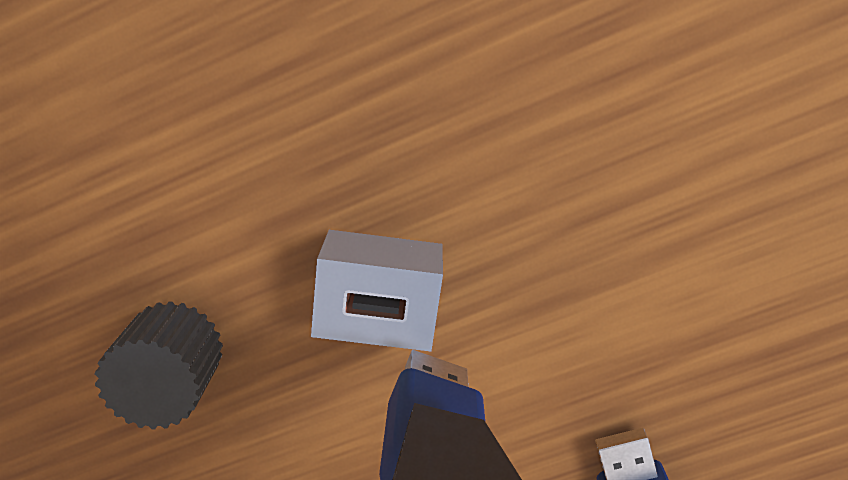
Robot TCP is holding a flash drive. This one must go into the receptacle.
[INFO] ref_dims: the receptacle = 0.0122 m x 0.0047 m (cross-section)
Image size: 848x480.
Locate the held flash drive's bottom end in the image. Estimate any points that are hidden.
(436, 367)

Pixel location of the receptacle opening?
(375, 306)

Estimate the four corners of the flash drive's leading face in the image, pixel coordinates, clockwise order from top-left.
(412, 348), (467, 368), (459, 386), (404, 367)

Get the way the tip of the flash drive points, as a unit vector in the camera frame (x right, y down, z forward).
[0.02, -0.33, 0.94]

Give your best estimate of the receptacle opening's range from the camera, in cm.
14.8 cm

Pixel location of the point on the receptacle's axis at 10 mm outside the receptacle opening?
(371, 329)

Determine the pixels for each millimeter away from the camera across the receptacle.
4.4

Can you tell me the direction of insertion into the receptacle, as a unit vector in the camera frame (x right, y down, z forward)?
[0.02, -0.36, 0.93]

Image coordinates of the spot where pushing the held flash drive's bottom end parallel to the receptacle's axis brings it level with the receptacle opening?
(436, 351)

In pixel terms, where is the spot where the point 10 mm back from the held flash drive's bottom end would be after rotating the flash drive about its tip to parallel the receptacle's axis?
(436, 395)

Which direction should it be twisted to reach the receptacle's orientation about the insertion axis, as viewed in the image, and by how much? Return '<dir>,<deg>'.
counterclockwise,13

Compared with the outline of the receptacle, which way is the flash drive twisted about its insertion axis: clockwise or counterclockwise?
It's twisted clockwise.

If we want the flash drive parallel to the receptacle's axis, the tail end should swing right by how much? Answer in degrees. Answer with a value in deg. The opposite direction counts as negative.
1

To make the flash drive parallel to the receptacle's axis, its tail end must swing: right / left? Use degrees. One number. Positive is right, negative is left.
1

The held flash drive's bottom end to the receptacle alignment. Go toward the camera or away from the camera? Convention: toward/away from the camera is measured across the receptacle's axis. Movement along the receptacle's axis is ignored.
toward

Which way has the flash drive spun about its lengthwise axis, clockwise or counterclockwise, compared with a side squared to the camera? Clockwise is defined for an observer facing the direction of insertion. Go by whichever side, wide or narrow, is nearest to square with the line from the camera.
clockwise
